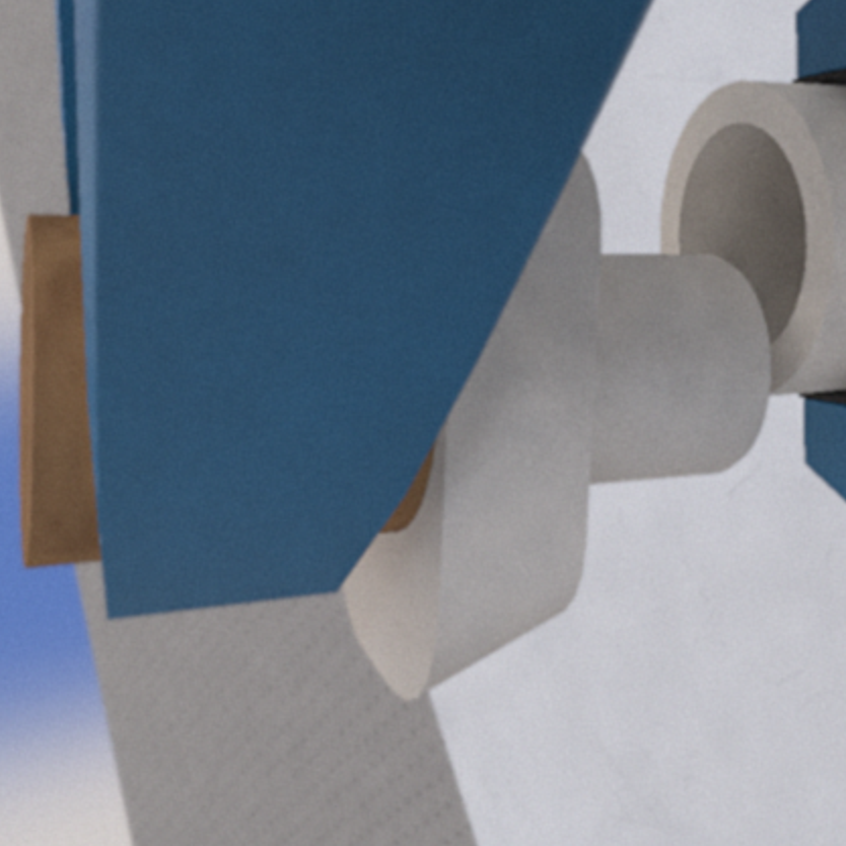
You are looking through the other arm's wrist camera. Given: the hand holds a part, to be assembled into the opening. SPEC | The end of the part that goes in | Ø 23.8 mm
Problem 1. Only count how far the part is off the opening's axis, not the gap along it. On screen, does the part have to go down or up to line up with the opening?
Up
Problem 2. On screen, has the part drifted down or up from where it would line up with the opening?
Down
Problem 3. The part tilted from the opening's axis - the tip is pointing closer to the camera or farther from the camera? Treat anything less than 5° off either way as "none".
none
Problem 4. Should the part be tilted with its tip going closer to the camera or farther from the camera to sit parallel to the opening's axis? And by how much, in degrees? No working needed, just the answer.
1° farther
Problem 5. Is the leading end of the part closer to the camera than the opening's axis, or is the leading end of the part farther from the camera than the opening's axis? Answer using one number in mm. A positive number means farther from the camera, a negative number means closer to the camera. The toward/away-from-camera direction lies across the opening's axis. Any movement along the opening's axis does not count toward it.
+1.3
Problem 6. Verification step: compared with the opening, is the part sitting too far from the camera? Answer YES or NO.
YES
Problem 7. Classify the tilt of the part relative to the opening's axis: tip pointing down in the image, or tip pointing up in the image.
Down
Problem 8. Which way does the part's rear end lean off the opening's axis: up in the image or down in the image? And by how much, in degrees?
2° up
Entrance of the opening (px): (737, 239)
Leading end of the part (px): (714, 363)
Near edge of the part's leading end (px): (771, 365)
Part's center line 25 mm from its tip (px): (498, 371)
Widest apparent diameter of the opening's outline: 233 px
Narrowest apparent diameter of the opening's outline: 127 px
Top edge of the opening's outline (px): (732, 123)
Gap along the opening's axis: 3.0 mm
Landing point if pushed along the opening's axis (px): (737, 361)
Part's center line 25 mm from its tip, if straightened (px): (500, 379)
